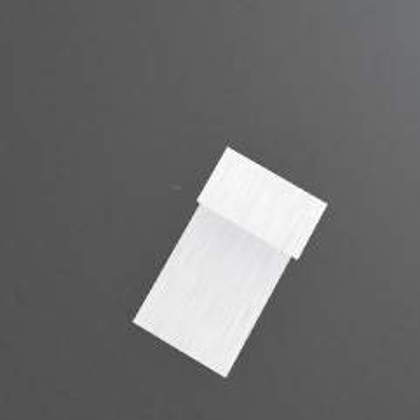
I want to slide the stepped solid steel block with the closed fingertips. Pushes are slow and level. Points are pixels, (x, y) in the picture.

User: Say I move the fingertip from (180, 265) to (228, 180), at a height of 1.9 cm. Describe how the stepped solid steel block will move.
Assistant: It slides, and turns clockwise by about 30° (seen from above).
